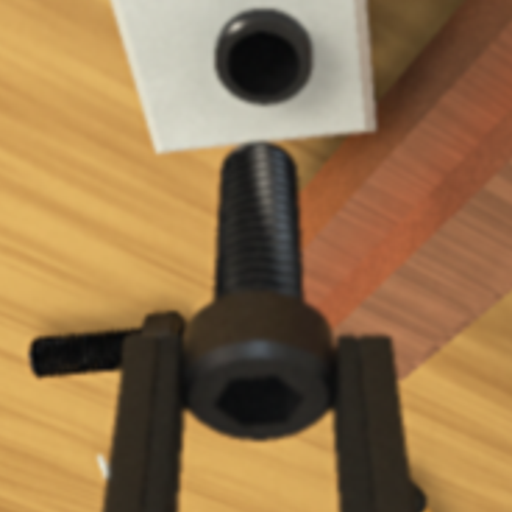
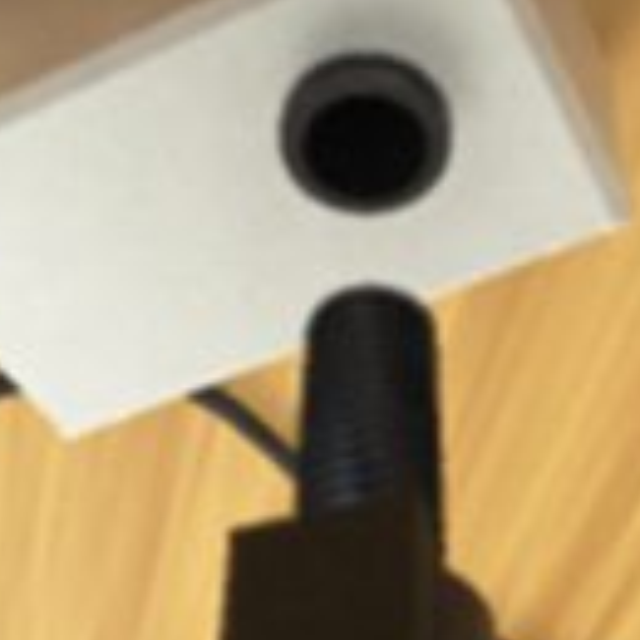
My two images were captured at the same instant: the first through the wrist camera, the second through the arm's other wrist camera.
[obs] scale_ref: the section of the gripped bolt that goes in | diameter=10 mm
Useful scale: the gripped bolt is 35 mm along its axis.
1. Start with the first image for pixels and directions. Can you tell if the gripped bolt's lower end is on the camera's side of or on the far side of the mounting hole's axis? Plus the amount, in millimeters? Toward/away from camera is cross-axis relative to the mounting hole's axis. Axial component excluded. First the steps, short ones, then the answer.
The first image: tip at [258, 171], mounting hole at [263, 64]
The second image: tip at [371, 335], mounting hole at [365, 148]
Let g be the gap along the axis, d the offset away from the first image's camera, and s the offset to the right in the first image
s ≈ 0.5 mm
In the first image it looks 12.7 mm out along the axis: 0.53 g + 0.85 d = 12.7
In the second image it looks 12.9 mm out along the axis: 0.58 g - 0.21 d - 0.79 s = 12.9
Solving: g = 23.1 mm, d = 0.5 mm
=> far side, 0.5 mm

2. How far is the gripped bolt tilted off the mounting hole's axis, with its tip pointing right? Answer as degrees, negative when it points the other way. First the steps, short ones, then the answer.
Tip at [258, 171]
30 mm back along its center line: [258, 358]
If it were straight, that would be at [245, 357]
The difference has a component of 13.8 px right
At about 9.87 px/mm, that's 13.8 / 9.87 = 1.4 mm
Its rear end leans asin(1.4 / 30) = 3° that way, so its tip points left
=> -3
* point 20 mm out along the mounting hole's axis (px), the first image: [256, 151]
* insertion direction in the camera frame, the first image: [0.05, -0.73, 0.69]
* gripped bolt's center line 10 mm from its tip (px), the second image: [370, 430]
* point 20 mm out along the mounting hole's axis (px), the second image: [365, 312]
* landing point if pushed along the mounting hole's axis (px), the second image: [371, 142]
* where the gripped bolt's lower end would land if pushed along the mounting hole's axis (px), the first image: [266, 68]

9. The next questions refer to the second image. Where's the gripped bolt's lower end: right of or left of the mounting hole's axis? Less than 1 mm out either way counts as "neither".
neither
